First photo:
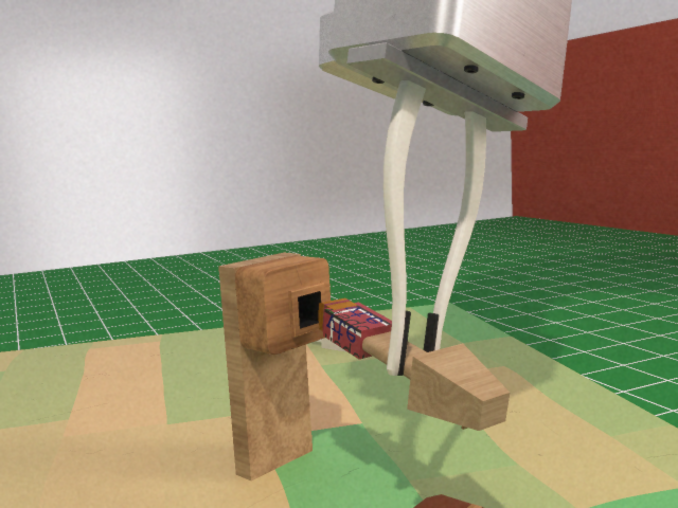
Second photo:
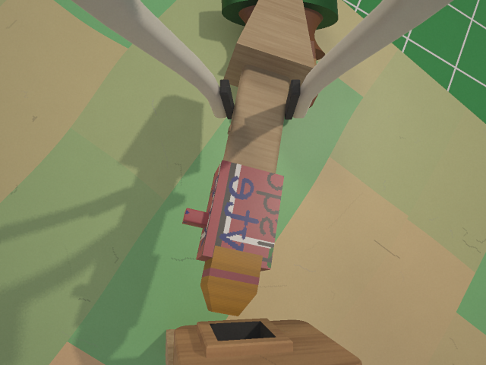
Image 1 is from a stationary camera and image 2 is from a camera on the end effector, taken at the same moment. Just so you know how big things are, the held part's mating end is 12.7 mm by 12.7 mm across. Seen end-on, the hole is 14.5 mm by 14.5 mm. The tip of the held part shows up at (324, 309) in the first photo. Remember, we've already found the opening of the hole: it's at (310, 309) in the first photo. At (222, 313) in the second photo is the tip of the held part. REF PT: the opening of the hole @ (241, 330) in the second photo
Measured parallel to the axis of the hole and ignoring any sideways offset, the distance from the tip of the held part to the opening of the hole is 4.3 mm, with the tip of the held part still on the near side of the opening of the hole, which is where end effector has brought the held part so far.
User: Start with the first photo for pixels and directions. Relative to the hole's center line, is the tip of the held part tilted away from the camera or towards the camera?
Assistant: away
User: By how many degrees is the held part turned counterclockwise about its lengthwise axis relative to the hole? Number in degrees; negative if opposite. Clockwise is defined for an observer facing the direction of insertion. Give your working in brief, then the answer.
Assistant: Across its tip, its midline runs from (324, 316) to (325, 302)
Matched to the hole, that would run from (324, 316) to (325, 302)
So it's rolled about 0°
So: 0
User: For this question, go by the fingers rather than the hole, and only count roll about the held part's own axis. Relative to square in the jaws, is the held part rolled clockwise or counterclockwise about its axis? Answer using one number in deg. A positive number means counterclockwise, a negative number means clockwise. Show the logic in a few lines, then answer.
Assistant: Across its tip, its midline runs from (324, 316) to (325, 302)
Square in the fingers, that would run from (322, 316) to (327, 302)
So it's rolled about 17° counterclockwise
So: 17
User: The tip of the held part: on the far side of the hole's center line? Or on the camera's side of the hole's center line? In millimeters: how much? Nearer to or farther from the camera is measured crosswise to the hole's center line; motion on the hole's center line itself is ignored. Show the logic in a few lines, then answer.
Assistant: The first photo: tip at (324, 309), hole at (310, 309)
The second photo: tip at (222, 313), hole at (241, 330)
Let g be the gap along the axis, d the offset away from the first photo's camera, and s the offset downward in the first photo
s ≈ -1.3 mm
In the first photo it looks 6.3 mm out along the axis: 0.72 g + 0.7 d = 6.3
In the second photo it looks -4.8 mm across the axis (right is positive): -1.0 d + 0.1 s = -4.8
Solving: g = 4.2 mm, d = 4.7 mm
So: far side, 4.7 mm
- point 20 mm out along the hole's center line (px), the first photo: (343, 315)
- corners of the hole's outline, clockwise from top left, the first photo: (297, 297), (320, 290), (322, 321), (299, 329)
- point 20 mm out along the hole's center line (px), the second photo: (242, 251)
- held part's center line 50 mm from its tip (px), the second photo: (254, 139)
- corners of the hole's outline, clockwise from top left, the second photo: (209, 323), (260, 321), (276, 337), (217, 341)
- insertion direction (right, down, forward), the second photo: [-0.01, 0.99, -0.11]
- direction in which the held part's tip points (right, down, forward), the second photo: [-0.17, 0.93, -0.33]
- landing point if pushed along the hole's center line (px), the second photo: (222, 330)
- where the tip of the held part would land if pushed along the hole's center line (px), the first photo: (317, 307)
